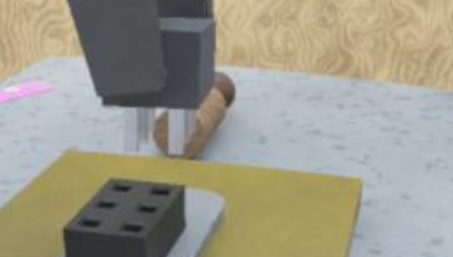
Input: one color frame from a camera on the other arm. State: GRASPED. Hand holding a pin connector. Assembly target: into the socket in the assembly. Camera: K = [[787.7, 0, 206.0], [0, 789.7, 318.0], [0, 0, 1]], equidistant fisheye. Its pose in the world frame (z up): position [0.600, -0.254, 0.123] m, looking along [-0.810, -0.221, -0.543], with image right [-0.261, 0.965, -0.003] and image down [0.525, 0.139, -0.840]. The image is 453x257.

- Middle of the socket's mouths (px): [126, 205]
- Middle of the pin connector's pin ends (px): [161, 141]
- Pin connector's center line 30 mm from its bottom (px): [162, 34]
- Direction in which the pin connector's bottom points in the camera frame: [-0.03, 0.89, 0.45]
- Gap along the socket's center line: 15.5 mm
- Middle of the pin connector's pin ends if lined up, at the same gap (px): [124, 153]
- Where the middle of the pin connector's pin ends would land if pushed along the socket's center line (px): [163, 191]
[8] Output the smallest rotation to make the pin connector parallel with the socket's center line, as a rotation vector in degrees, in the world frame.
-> [0, 6, 0]
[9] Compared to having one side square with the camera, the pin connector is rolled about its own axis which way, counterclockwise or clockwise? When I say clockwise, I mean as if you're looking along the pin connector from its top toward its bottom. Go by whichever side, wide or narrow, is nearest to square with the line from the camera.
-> Clockwise
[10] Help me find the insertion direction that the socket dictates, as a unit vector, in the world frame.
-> [0.00, 0.00, -1.00]
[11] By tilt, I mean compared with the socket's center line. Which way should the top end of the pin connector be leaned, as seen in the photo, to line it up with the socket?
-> Left
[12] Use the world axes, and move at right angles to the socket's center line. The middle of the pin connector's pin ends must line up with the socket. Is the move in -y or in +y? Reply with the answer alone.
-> -y
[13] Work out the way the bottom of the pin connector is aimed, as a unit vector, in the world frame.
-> [0.11, 0.00, -0.99]
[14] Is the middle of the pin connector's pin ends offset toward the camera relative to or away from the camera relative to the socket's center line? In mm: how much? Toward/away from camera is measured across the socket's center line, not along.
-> Away, 8.8 mm
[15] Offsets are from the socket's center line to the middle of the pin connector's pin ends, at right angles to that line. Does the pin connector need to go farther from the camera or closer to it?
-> Closer to the camera, by 8.8 mm.
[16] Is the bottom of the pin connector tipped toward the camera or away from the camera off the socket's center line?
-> Toward
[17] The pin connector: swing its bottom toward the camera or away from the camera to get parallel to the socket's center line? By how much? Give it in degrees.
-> Away, 6.0°
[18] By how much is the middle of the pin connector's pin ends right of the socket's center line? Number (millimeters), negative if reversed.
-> 10.5
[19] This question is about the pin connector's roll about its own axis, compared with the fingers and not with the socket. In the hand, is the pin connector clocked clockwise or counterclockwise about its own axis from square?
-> Counterclockwise
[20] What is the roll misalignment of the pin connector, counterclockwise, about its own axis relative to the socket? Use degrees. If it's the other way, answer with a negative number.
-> 8.3
